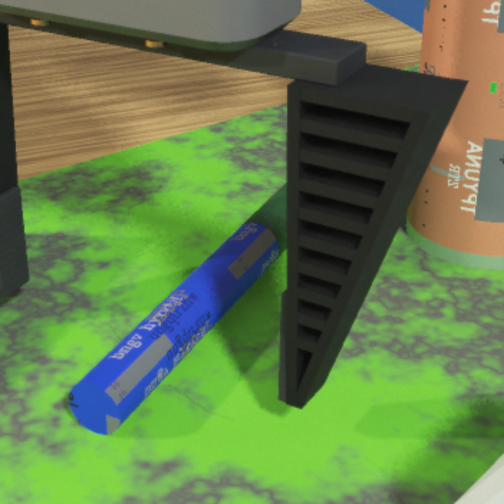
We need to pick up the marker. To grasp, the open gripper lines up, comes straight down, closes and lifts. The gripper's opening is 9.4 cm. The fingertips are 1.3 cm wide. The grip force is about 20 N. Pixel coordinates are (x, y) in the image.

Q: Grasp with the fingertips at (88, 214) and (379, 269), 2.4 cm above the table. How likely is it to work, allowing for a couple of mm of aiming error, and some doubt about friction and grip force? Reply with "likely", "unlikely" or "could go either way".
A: unlikely
